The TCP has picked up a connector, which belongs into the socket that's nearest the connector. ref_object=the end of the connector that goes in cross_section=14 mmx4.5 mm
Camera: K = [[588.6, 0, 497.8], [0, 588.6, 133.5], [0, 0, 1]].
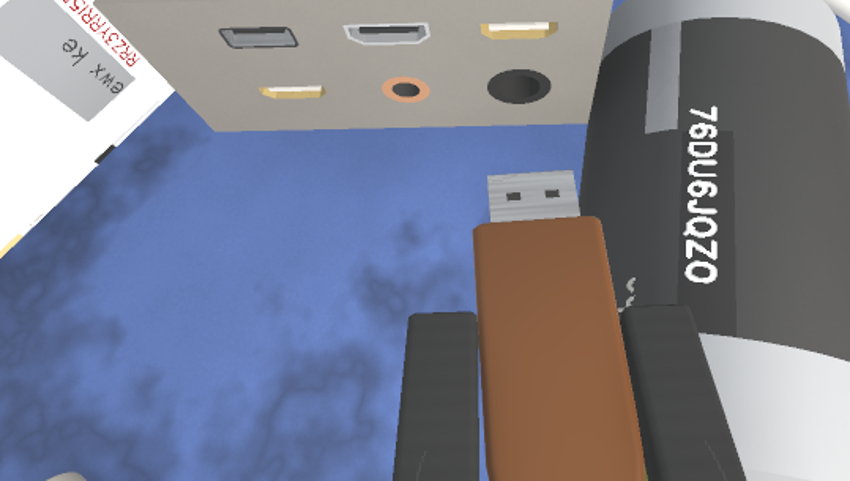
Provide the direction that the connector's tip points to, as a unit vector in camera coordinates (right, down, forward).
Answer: [-0.08, -0.84, 0.54]
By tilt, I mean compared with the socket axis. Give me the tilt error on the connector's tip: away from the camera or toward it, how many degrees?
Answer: Away from the camera, 4°
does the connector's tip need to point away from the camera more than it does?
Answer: no
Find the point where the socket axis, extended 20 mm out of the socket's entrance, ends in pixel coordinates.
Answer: (521, 124)
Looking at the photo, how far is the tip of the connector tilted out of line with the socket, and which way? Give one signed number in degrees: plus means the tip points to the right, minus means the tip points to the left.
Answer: -4°
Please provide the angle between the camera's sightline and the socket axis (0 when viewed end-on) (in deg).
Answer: 52
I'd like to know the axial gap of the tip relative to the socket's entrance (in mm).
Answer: 29.4
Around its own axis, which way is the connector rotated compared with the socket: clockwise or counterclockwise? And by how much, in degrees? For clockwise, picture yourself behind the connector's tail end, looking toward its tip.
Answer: 2° clockwise
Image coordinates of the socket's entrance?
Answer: (519, 30)
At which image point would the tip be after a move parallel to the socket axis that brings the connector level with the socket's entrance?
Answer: (524, 36)
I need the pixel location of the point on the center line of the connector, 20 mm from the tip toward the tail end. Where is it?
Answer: (543, 297)
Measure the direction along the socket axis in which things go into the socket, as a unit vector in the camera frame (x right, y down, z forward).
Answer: [-0.01, -0.88, 0.47]
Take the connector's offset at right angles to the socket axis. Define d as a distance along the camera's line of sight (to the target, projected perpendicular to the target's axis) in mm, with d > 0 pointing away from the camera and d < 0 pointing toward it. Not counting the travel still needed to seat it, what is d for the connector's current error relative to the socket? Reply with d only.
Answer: 1.7
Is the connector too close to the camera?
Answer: No.
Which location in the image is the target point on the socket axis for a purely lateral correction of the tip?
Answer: (523, 174)
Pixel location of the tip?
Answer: (529, 178)
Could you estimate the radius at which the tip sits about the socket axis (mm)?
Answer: 2.0
